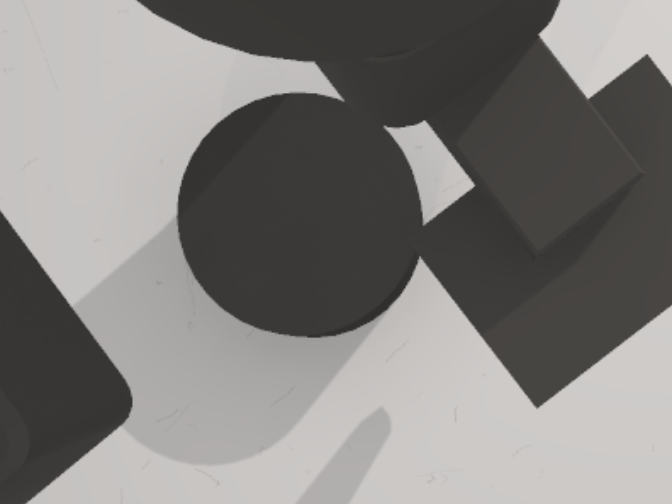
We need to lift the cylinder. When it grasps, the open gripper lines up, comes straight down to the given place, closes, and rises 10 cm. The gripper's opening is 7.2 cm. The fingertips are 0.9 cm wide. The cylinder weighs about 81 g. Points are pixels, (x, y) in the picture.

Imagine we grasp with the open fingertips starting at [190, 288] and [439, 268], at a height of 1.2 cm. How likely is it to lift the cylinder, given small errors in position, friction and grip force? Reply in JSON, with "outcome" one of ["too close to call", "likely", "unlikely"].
{"outcome": "likely"}
